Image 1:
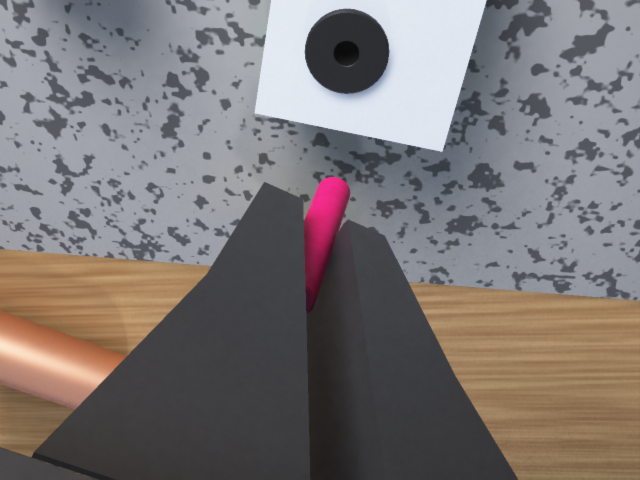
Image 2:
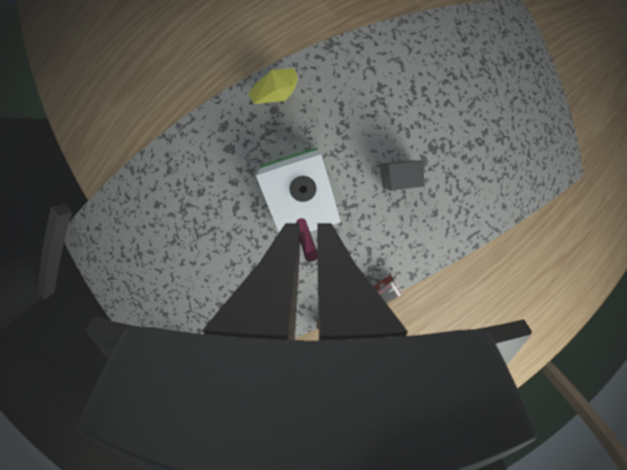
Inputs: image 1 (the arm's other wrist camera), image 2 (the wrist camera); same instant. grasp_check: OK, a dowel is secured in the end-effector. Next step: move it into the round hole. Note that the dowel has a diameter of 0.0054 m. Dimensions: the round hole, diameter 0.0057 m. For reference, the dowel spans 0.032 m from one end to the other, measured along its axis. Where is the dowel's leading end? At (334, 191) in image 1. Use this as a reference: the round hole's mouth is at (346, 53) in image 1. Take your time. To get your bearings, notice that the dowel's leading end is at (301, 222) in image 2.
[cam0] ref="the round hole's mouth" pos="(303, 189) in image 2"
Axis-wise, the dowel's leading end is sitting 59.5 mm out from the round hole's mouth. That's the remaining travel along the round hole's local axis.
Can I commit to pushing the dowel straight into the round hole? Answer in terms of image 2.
Not yet. Swing the dowel's tail end 5.1 degrees left, pivoting on its leading end. Shift the dowel 3.1 mm right and 4.0 mm farther from the camera. Then push it straight in.
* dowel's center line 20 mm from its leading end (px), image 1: (311, 253)
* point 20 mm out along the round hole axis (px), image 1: (341, 82)
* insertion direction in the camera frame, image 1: [0.09, -0.51, 0.86]
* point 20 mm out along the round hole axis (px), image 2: (304, 199)
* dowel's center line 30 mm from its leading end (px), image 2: (310, 254)
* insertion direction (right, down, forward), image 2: [-0.08, -0.48, 0.87]
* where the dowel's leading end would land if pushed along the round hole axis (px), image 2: (298, 184)
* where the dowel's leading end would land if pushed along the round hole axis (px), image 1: (352, 74)
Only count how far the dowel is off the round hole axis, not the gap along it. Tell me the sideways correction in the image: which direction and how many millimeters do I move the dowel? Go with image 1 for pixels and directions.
Left, 2.0 mm
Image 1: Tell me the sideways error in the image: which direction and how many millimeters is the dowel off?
Right, 2.0 mm
